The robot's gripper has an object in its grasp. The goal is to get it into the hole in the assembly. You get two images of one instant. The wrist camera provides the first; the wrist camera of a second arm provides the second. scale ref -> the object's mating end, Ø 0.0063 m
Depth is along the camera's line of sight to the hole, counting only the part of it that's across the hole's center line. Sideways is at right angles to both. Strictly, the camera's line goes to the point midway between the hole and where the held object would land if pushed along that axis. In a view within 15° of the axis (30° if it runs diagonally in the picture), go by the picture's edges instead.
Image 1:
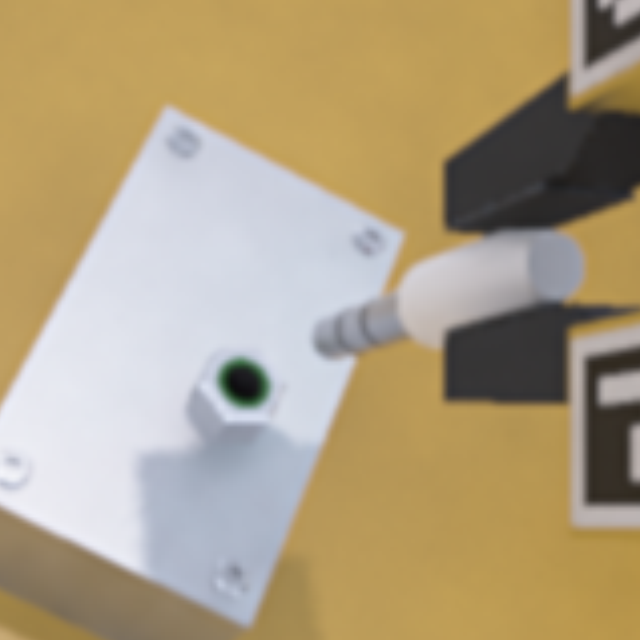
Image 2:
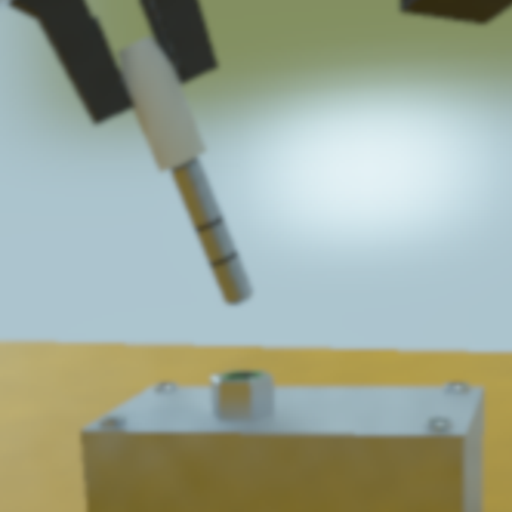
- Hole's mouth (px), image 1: (243, 383)
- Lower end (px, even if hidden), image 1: (329, 339)
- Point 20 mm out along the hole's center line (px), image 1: (289, 318)
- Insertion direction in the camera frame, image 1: [-0.28, 0.35, 0.90]
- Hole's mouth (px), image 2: (241, 375)
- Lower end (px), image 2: (241, 301)
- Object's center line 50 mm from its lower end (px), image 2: (141, 60)
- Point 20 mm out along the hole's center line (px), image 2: (237, 280)
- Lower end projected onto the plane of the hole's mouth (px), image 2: (244, 381)
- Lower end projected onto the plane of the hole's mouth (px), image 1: (289, 390)
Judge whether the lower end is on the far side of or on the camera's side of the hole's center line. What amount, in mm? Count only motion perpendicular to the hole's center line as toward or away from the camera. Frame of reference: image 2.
Camera's side, 7.3 mm
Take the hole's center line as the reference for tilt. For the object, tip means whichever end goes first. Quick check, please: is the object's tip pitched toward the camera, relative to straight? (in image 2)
No
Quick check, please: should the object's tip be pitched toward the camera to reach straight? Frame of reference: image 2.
Yes
